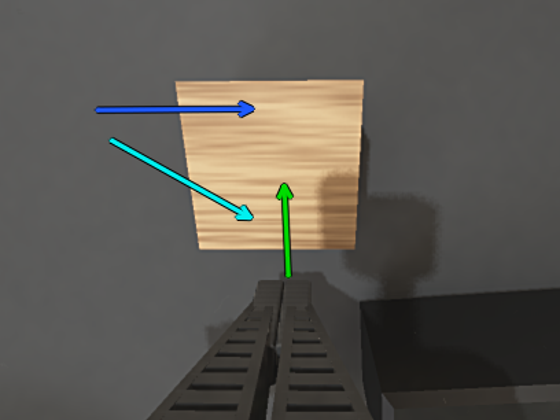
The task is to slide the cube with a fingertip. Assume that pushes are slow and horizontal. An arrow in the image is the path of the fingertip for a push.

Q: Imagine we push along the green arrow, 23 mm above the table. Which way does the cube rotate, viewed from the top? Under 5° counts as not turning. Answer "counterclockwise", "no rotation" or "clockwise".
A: no rotation
